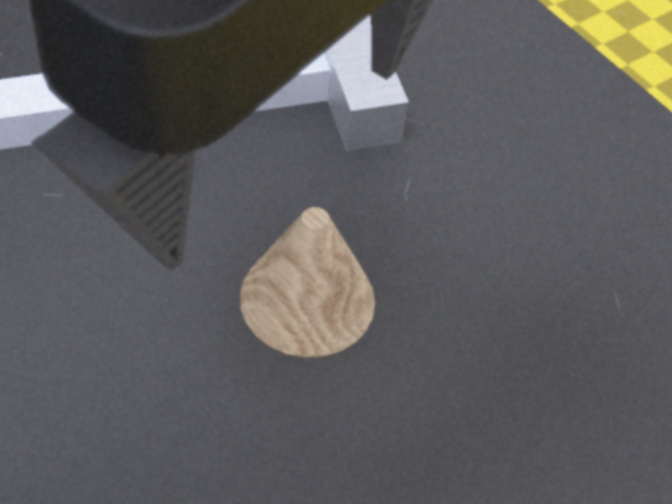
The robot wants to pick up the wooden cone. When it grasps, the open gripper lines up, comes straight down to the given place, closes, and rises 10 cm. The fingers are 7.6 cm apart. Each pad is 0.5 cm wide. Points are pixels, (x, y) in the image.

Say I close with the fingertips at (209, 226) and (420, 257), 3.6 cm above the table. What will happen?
It's held firmly, and lifts cleanly.
